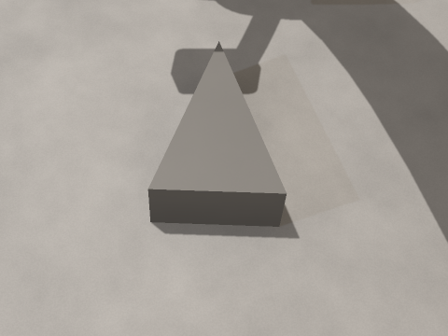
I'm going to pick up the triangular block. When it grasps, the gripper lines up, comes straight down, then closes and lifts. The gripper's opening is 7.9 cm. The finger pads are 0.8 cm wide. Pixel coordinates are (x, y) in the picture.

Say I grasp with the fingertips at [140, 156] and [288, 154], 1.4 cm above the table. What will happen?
It's held firmly, and lifts cleanly.
